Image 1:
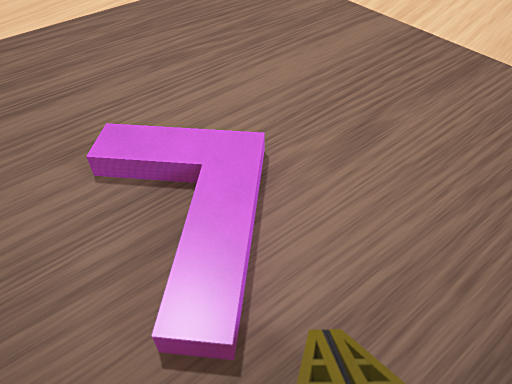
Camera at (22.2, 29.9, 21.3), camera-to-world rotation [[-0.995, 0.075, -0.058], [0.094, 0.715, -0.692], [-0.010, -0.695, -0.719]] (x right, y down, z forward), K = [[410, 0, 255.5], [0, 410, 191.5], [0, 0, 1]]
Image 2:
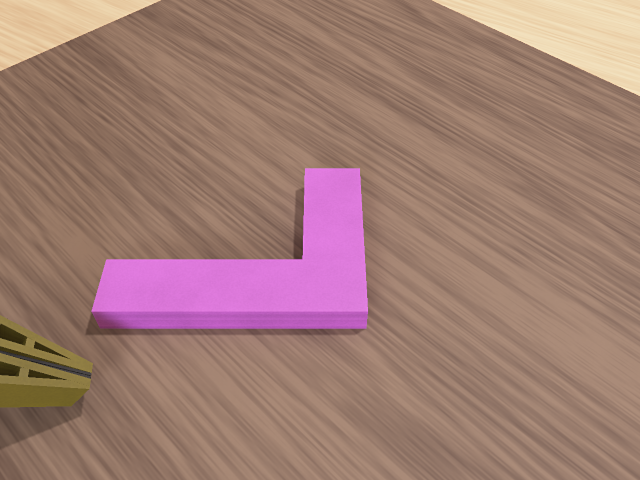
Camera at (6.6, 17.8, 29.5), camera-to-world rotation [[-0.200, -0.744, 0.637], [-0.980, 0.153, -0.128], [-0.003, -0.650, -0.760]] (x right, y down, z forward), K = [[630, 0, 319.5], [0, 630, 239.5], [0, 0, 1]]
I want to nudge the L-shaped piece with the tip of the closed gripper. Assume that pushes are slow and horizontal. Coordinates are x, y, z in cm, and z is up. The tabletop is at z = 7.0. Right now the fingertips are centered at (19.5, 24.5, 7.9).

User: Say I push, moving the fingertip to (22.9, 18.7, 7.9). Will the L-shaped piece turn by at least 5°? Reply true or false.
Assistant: true

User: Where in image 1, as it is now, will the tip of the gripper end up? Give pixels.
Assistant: (218, 225)

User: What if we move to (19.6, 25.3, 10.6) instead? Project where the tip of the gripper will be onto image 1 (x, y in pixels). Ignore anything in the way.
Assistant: (341, 341)
